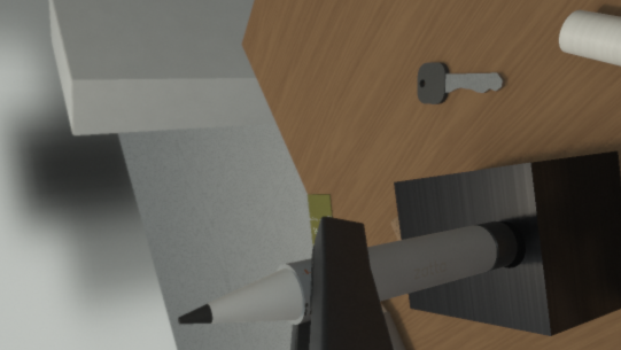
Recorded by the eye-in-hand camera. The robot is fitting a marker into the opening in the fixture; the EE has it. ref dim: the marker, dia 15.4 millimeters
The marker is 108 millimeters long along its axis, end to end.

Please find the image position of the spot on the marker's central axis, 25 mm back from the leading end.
(445, 256)
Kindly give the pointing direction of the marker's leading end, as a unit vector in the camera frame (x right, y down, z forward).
[0.84, -0.14, 0.52]
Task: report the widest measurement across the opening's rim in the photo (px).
48
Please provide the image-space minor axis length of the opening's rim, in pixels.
37
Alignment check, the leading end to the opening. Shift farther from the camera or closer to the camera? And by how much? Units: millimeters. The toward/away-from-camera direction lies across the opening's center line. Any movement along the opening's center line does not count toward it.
0 mm
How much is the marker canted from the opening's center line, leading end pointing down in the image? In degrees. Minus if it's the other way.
0
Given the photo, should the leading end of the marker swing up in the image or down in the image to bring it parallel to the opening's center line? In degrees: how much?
0°
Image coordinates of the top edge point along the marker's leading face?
(493, 224)
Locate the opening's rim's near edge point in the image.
(524, 240)
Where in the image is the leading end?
(499, 243)
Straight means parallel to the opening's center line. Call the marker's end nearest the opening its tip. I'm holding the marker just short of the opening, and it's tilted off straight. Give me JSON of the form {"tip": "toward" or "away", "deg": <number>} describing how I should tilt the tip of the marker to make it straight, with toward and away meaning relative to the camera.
{"tip": "toward", "deg": 2}
